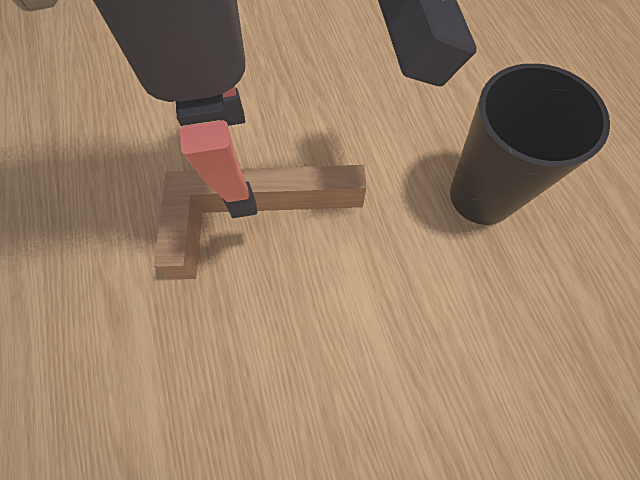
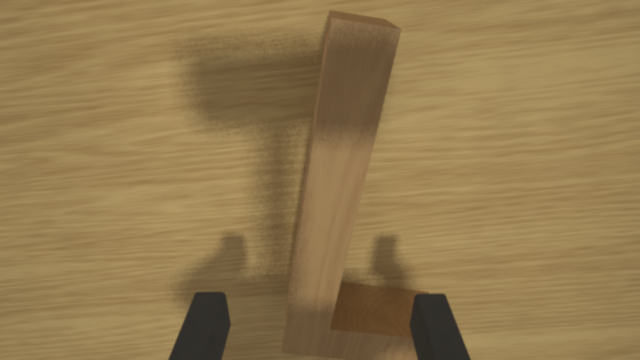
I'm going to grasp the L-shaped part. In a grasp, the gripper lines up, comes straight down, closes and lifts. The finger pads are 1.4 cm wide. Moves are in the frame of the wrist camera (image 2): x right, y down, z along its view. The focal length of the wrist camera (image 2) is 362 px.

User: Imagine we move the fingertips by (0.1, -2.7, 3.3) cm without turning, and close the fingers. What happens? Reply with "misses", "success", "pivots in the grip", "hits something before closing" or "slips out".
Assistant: success
